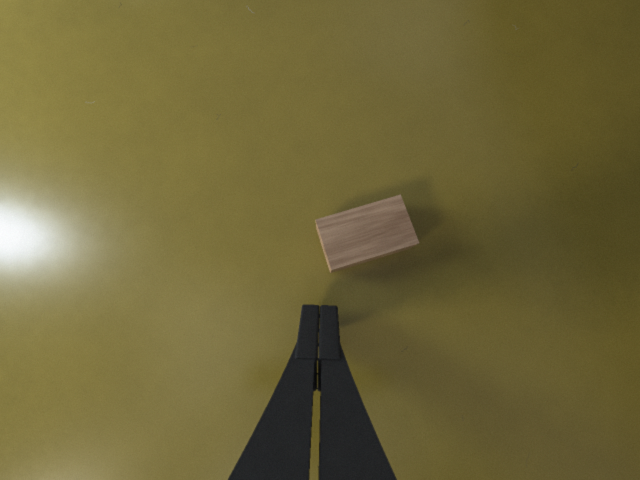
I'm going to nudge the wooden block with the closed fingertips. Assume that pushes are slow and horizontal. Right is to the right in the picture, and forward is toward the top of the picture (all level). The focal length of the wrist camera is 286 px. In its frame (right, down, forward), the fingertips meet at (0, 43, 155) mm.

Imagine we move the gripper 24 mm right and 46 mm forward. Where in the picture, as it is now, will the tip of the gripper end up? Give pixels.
(360, 236)

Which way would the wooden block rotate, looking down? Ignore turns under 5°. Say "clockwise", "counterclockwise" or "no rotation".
clockwise
